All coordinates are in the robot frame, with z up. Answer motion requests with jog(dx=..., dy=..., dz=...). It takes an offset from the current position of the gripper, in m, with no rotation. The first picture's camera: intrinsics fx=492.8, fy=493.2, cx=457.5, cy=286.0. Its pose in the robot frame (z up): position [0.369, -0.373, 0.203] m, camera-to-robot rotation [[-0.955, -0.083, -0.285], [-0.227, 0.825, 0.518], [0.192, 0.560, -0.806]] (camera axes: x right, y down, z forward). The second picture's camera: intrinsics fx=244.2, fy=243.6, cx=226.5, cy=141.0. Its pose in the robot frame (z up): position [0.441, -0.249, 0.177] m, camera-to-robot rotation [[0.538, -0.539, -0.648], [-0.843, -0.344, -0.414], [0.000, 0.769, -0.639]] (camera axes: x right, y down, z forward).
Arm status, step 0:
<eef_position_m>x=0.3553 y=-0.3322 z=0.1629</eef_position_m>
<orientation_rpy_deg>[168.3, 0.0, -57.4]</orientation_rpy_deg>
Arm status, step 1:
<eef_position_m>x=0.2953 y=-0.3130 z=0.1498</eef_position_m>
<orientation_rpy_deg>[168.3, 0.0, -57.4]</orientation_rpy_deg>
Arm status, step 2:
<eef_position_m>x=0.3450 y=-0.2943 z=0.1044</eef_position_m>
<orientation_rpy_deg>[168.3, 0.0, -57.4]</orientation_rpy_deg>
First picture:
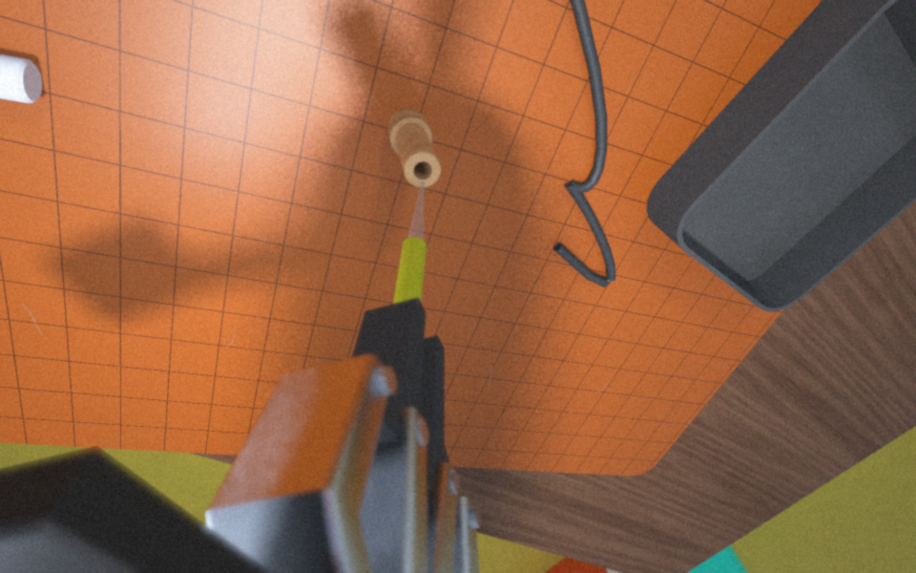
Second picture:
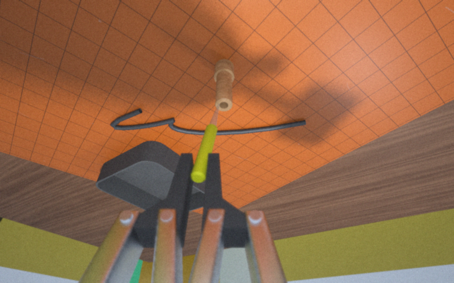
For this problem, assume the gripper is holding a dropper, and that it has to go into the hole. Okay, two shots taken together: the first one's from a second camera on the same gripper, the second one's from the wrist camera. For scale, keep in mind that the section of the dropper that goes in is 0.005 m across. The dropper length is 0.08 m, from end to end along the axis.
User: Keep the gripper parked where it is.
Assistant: jog(dx=0.0000, dy=0.0000, dz=0.0000)
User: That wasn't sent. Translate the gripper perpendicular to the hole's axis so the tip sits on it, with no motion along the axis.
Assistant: jog(dx=0.0008, dy=-0.0040, dz=0.0000)
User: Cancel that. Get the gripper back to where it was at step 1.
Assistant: jog(dx=-0.0497, dy=-0.0187, dz=0.0454)
